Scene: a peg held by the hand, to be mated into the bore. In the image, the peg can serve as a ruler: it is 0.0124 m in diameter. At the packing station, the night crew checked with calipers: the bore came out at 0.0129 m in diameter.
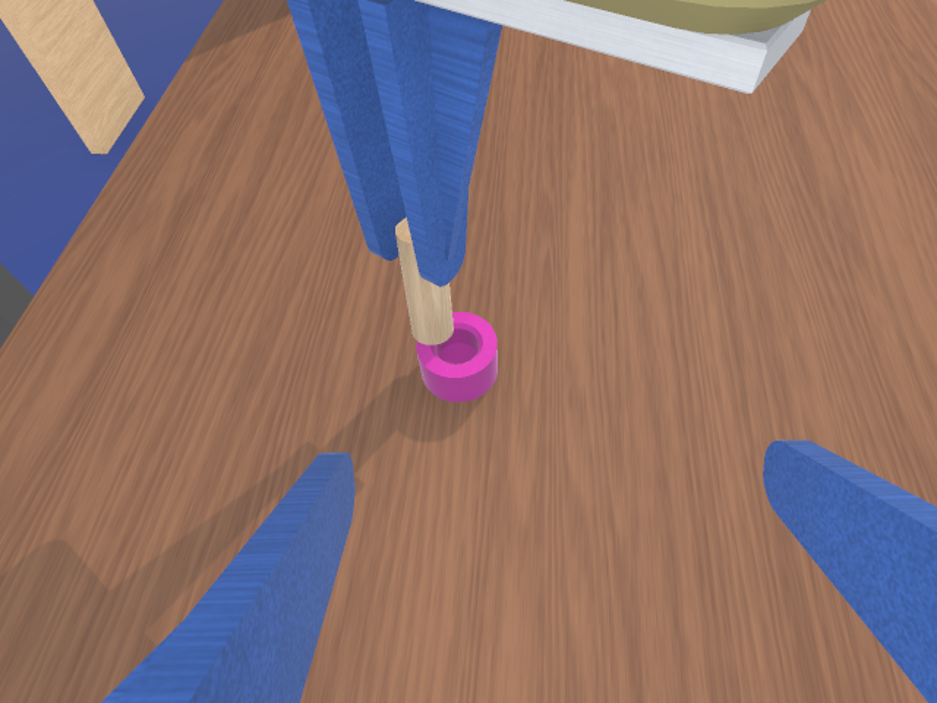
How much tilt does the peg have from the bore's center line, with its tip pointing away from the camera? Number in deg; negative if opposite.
-7

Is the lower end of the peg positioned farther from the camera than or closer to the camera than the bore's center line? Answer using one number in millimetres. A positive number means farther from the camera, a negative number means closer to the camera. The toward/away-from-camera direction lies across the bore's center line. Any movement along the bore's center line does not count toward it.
5.6

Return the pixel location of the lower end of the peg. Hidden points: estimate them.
[432, 329]

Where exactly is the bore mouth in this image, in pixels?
[456, 343]

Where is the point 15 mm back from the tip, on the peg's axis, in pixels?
[428, 292]

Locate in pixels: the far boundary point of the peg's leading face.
[431, 315]

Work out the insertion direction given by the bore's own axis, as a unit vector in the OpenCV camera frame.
[0.06, 0.56, 0.82]

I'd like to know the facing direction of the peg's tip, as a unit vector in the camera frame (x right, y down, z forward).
[0.06, 0.66, 0.75]

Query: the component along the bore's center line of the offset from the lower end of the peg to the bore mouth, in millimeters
0.9 mm

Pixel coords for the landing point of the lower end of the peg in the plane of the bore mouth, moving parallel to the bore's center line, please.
[433, 331]

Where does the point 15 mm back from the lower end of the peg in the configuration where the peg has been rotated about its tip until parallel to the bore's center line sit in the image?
[427, 297]
